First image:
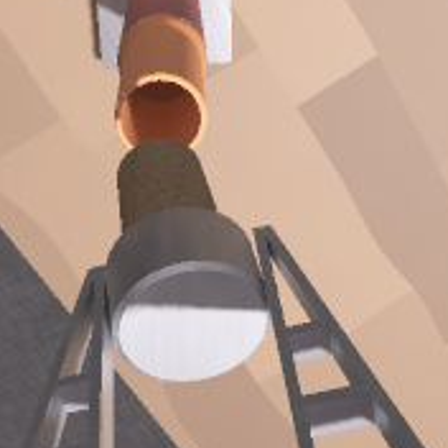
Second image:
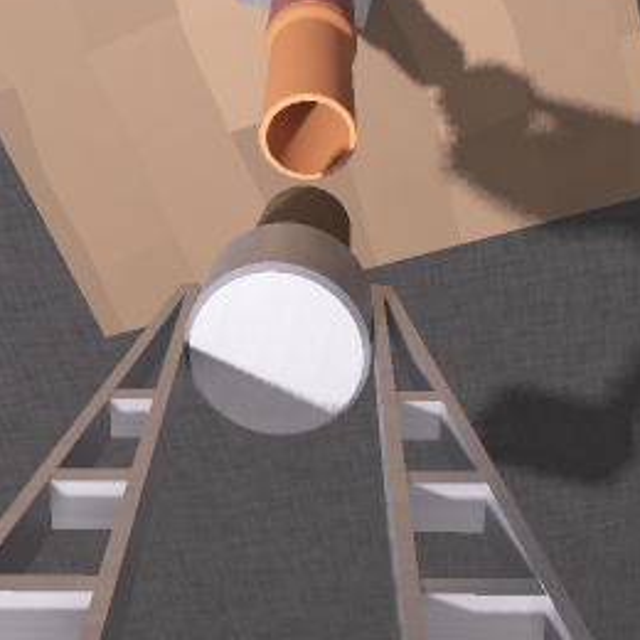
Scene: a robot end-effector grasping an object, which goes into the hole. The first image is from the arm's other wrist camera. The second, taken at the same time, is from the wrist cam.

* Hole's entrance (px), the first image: (160, 119)
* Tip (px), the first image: (159, 175)
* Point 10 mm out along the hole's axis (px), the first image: (160, 134)
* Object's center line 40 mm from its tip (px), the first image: (189, 310)
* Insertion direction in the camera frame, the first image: [0.03, -0.44, 0.90]
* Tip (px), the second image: (305, 229)
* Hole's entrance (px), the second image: (308, 138)
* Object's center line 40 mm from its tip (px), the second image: (279, 338)
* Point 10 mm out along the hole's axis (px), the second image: (307, 161)
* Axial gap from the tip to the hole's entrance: 34.0 mm
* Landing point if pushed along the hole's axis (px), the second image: (308, 138)
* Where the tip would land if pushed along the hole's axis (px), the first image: (160, 119)

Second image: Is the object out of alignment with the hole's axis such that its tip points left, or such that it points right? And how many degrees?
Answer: Right, 5 degrees

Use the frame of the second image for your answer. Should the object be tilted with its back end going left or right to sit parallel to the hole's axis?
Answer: Right

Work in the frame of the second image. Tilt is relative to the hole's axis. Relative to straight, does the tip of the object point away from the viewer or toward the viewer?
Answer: away

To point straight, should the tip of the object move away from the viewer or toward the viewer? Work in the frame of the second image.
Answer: toward
